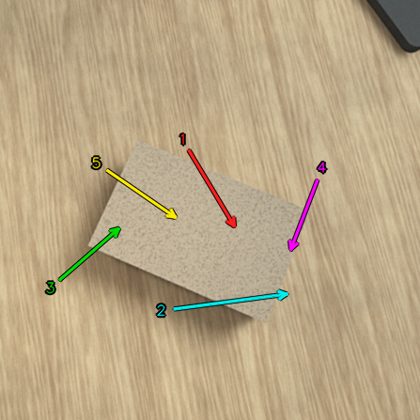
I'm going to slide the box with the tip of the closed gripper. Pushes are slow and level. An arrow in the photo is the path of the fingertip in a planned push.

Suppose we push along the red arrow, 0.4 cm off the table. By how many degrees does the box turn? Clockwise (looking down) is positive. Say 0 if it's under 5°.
16
